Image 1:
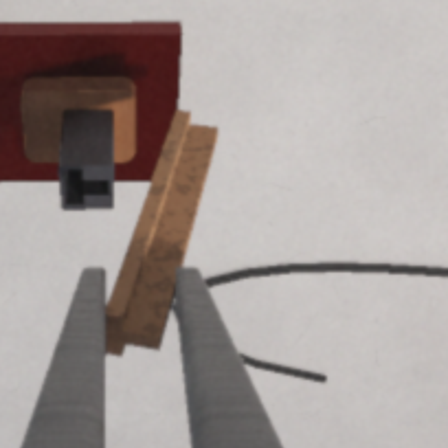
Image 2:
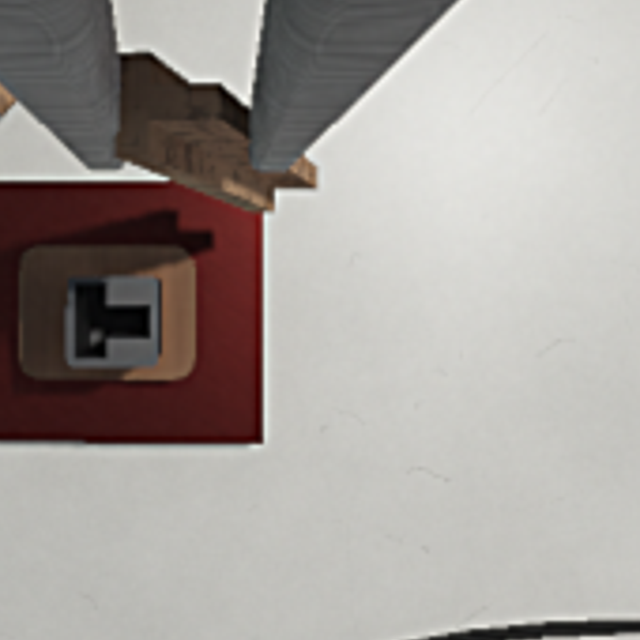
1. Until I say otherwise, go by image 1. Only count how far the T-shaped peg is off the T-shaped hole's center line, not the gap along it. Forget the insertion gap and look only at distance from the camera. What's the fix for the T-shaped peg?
Move it away from the camera.

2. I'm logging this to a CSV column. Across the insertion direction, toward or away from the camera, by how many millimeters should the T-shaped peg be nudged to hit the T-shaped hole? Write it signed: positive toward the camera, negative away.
-24

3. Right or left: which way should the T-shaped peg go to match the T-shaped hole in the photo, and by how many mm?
Left, 33 mm

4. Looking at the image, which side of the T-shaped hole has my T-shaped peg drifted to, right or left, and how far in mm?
Right, 33 mm

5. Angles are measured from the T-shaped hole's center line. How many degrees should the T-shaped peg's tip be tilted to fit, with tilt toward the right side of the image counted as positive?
-14°
